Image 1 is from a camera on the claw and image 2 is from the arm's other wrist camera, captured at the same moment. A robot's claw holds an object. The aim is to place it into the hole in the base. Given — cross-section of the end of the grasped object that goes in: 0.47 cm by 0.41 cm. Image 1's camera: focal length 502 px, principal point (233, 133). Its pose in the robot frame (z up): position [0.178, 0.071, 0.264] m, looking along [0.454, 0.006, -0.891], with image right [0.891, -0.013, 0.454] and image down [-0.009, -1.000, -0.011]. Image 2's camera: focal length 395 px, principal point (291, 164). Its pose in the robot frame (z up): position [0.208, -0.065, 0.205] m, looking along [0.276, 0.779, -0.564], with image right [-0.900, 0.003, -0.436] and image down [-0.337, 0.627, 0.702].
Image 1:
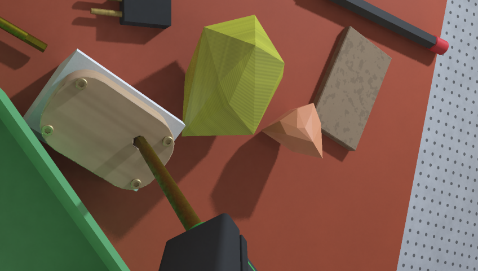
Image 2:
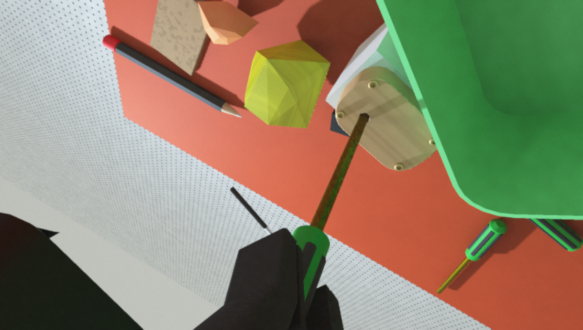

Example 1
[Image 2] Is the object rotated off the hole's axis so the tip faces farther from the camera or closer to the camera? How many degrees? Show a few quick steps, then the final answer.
Tip at (363, 119)
50 mm back along its center line: (338, 175)
If it were straight, that would be at (350, 178)
The difference has a component of 0.3 px closer to the camera
At about 2.12 px/mm, that's 0.3 / 2.12 = 0.1 mm
Its rear end leans asin(0.1 / 50) = 0° that way
Final answer: 0 degrees

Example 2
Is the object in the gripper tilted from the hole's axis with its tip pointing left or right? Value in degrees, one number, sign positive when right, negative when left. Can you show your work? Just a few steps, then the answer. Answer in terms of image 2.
Tip at (363, 119)
50 mm back along its center line: (338, 175)
If it were straight, that would be at (350, 178)
The difference has a component of 11.5 px left
At about 2.64 px/mm, that's 11.5 / 2.64 = 4.4 mm
Its rear end leans asin(4.4 / 50) = 5° that way, so its tip points right
Final answer: +5

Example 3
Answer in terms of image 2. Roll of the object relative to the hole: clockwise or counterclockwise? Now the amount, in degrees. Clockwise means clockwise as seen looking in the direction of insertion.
Clockwise, 20 degrees
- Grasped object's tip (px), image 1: (140, 141)
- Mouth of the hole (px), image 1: (139, 142)
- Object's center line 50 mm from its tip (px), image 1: (169, 187)
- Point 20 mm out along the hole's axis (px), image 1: (144, 158)
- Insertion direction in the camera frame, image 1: [-0.27, -0.27, 0.92]
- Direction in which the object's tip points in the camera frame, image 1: [-0.35, -0.28, 0.90]
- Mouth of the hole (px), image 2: (364, 117)
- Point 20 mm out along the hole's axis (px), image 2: (360, 138)
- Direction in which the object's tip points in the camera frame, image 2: [0.33, -0.52, 0.79]
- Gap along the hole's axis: 0.3 mm
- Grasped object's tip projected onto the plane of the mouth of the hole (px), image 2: (363, 118)
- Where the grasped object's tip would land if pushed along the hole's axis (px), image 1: (140, 140)

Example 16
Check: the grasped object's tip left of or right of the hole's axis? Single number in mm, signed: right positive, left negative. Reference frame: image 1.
+0.7
